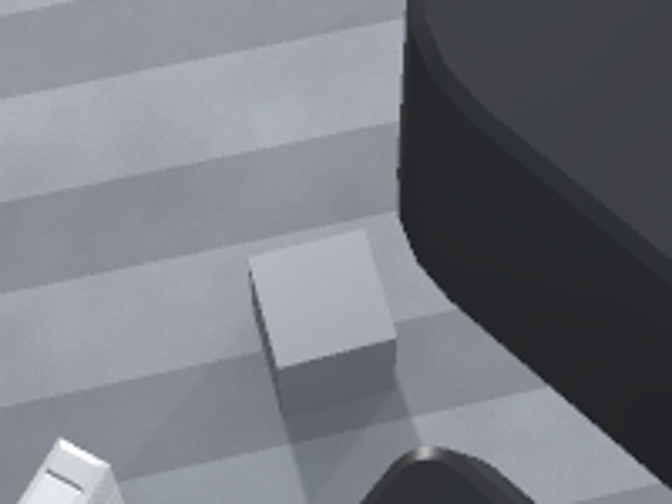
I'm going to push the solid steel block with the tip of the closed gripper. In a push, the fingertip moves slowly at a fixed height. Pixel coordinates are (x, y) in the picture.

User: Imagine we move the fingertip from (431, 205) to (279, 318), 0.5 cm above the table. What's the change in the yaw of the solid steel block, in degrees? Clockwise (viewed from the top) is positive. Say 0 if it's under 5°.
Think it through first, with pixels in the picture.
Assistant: In the picture, it goes mostly left.
The center of mass is at (322, 325). Projected to the push's height, it's at (323, 344).
The push's line passes above the center of mass.
Pushing left, above the center of mass, turns it counterclockwise.
Answer: -50
